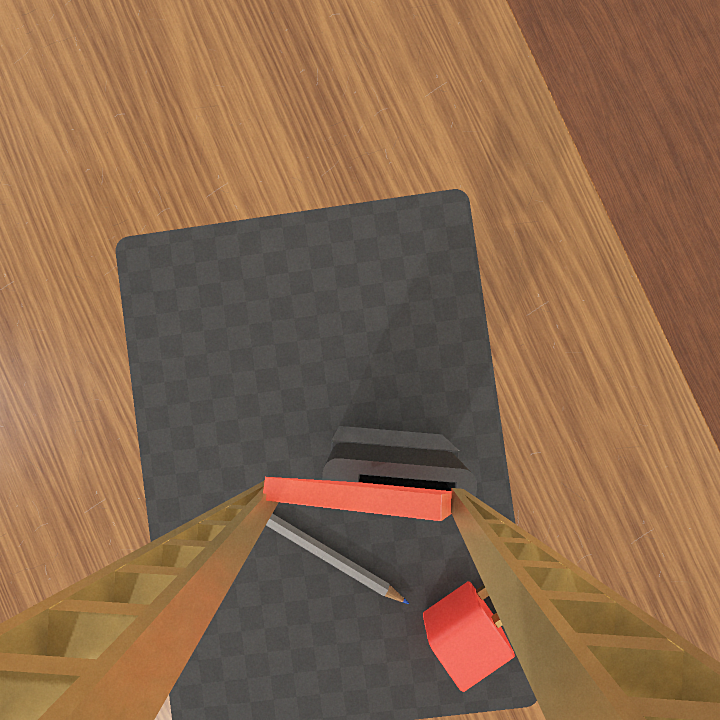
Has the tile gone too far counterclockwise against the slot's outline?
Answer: Yes
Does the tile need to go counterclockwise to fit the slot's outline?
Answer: No
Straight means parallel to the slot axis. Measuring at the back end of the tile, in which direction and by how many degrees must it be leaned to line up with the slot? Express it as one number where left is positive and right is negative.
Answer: -9°
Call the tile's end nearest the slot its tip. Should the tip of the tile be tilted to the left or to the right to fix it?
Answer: The tip should be tilted to the left.
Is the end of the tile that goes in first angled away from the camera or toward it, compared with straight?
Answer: away
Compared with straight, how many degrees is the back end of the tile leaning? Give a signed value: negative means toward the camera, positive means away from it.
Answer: -20°
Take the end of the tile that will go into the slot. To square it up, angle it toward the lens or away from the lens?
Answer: Toward the lens
